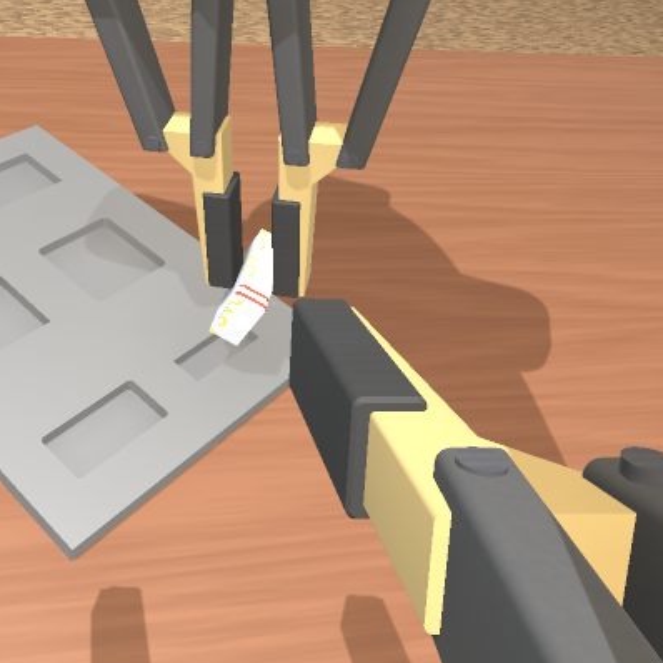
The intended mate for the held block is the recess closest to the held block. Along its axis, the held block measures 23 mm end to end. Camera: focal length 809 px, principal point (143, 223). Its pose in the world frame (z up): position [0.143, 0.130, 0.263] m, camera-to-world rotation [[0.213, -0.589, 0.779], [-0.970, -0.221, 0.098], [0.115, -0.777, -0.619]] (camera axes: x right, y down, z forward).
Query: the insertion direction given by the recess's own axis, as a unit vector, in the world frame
[0.00, 0.00, -1.00]

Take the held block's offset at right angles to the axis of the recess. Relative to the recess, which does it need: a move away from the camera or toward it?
toward

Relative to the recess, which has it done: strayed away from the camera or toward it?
away

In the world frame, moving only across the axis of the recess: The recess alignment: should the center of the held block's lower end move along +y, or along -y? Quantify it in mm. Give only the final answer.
2.5 mm +y

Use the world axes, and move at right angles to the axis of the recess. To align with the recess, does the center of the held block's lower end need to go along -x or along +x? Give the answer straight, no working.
-x

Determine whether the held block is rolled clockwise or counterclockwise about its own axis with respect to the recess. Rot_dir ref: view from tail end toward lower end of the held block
Counterclockwise

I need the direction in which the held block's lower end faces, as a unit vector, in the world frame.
[0.15, 0.25, -0.96]

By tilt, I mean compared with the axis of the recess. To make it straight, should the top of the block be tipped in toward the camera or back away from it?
It should be tipped 8 degrees back away from the camera.

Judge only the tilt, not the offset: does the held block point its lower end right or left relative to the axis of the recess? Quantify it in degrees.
15° left

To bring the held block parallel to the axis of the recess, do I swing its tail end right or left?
Left

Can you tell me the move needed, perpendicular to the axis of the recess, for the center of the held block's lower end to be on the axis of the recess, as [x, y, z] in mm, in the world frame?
[-3.2, 2.5, 0.0]

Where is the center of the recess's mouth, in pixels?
(217, 348)

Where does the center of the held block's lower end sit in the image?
(235, 305)

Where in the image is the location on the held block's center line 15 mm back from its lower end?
(253, 281)

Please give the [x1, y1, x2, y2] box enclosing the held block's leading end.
[211, 269, 258, 343]

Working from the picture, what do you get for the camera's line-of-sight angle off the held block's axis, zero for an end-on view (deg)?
41

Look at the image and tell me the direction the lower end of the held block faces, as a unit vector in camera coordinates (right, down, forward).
[-0.32, 0.60, 0.74]

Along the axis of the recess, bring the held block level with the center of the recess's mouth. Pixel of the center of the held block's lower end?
(225, 344)

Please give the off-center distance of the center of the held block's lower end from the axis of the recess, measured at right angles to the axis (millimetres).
4.1
